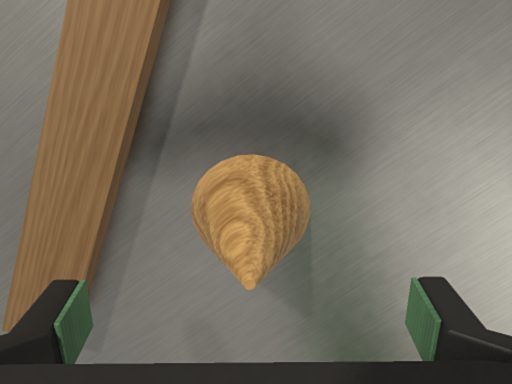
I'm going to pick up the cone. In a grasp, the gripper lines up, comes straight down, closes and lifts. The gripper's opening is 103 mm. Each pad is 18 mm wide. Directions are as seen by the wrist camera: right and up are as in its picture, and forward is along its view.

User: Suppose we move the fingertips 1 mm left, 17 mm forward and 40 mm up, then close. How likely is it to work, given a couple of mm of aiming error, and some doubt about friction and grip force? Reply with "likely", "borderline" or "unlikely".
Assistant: unlikely
